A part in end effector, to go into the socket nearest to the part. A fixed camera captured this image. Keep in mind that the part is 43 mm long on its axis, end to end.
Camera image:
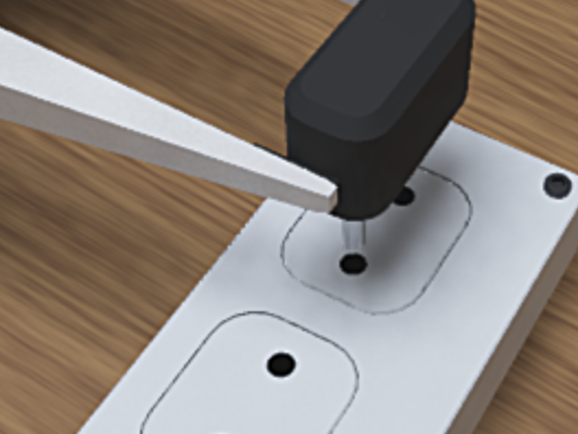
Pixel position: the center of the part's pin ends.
[379, 207]
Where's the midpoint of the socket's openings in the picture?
[378, 229]
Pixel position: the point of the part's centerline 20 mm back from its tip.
[381, 136]
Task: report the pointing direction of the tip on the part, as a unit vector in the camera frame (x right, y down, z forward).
[-0.08, 0.62, 0.78]
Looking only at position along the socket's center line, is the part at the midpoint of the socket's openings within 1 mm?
no
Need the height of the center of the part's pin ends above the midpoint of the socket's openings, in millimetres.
6.6
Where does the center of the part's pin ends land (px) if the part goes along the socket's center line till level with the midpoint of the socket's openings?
[378, 228]
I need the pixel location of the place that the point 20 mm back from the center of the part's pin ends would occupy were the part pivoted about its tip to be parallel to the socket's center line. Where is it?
[381, 136]
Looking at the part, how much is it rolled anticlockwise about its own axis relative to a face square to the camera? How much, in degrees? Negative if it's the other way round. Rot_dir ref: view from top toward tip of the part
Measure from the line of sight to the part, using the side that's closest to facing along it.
-28
